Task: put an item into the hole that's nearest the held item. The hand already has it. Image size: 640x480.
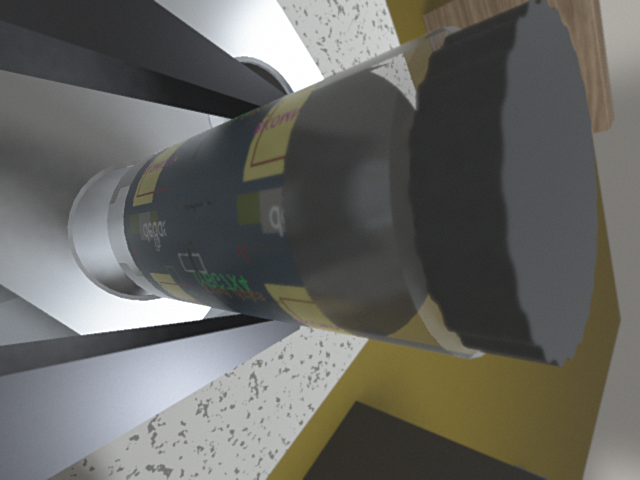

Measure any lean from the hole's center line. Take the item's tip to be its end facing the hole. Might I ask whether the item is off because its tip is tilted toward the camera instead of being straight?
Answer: Yes
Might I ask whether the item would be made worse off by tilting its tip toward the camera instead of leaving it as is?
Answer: Yes
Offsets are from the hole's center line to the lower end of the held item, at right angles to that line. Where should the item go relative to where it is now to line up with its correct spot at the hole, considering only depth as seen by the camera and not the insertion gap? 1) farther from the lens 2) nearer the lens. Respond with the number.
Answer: 2
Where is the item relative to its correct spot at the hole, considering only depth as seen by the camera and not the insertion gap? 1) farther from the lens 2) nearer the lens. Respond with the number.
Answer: 1
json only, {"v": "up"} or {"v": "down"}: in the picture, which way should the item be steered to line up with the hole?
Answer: {"v": "down"}
